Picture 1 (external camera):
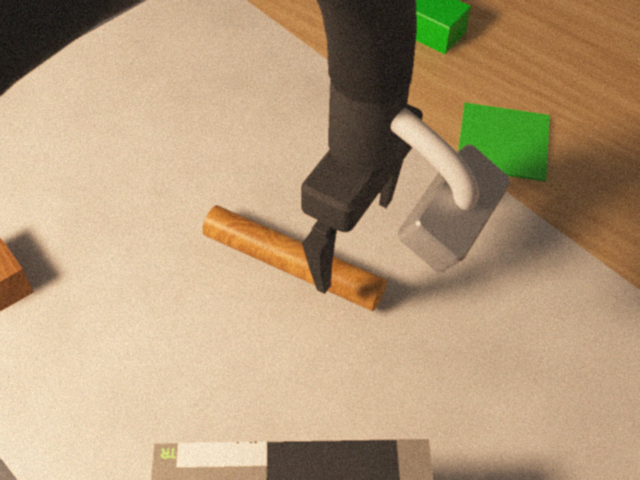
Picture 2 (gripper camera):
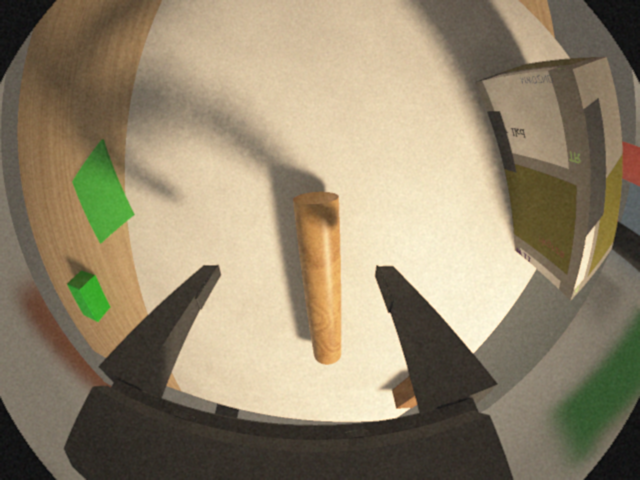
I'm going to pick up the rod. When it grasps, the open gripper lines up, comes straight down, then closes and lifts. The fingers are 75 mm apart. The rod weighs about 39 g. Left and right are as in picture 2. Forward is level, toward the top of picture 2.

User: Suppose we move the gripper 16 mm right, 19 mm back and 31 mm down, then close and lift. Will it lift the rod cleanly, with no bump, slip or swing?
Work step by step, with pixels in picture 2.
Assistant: Open fingertips: (267, 267) and (384, 267)
Their height above the table: 11 mm
Way in: clear.
The fingers overlap it by 13 mm from their tips.
Width at the pads: 24 mm
Once gripped, the pads press on it head-on.
Weight: about 39 g
Center of mass: (323, 296), 23 mm horizontally from the middle of where it's gripped
The pads can hold that.
Answer: Yes.

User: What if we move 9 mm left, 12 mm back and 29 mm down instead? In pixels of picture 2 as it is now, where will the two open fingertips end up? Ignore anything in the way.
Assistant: (227, 259) and (347, 260)

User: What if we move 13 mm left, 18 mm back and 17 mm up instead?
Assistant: (196, 317) and (349, 324)

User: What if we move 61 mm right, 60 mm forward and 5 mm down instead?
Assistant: (350, 132) and (494, 154)

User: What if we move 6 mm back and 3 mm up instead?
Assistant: (221, 282) and (374, 283)

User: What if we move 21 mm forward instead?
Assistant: (211, 230) and (380, 229)

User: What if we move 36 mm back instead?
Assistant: (236, 320) and (366, 322)

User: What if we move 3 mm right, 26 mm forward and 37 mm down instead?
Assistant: (240, 196) and (369, 195)
